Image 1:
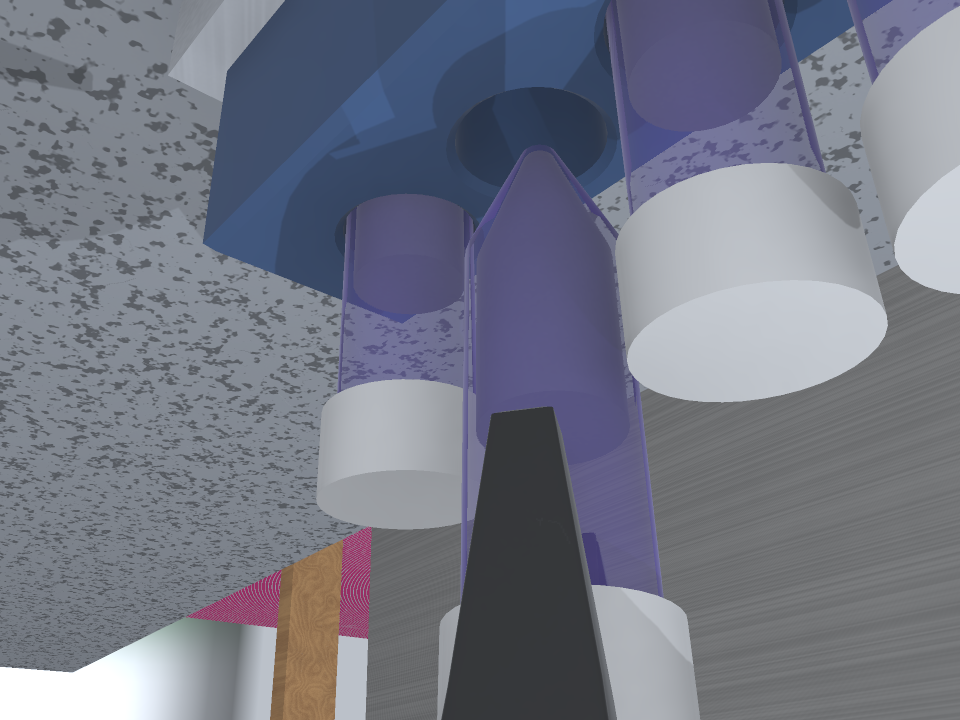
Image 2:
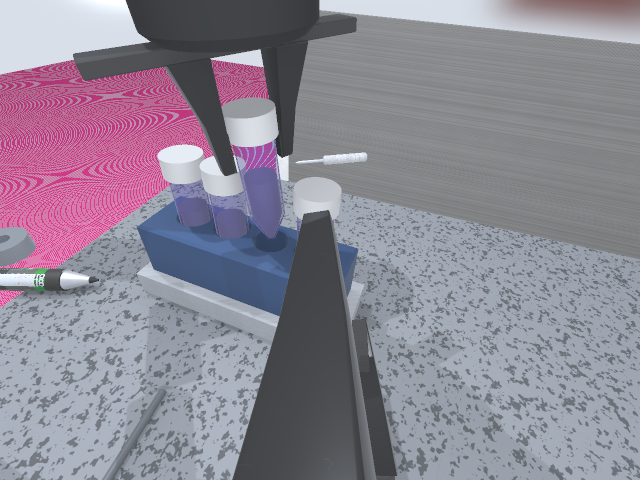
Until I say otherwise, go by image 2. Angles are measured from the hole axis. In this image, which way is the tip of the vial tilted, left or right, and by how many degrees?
Right, 6 degrees
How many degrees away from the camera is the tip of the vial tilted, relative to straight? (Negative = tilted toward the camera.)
3°
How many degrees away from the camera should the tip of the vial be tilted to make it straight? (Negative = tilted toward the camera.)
-3°
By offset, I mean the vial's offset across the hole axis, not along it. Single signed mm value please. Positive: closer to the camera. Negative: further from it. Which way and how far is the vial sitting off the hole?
-1.1
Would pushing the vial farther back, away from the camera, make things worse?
Yes
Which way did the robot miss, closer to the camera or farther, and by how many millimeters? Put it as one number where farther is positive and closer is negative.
+1.1 mm
